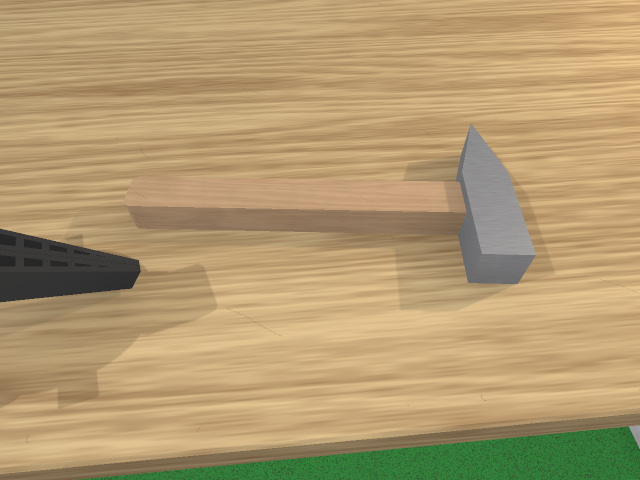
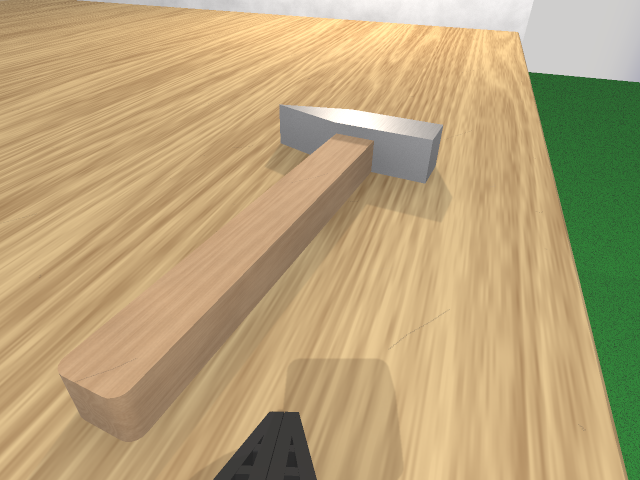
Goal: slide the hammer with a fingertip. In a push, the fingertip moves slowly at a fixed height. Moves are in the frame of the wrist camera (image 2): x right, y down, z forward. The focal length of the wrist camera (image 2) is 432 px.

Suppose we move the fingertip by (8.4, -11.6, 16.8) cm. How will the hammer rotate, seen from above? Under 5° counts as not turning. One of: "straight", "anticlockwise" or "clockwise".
anticlockwise

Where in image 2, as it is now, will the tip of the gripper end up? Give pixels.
(427, 154)

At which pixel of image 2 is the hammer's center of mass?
(359, 148)

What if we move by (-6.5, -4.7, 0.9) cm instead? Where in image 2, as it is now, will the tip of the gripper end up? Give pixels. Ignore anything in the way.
(75, 276)

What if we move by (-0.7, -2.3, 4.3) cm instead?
(276, 329)
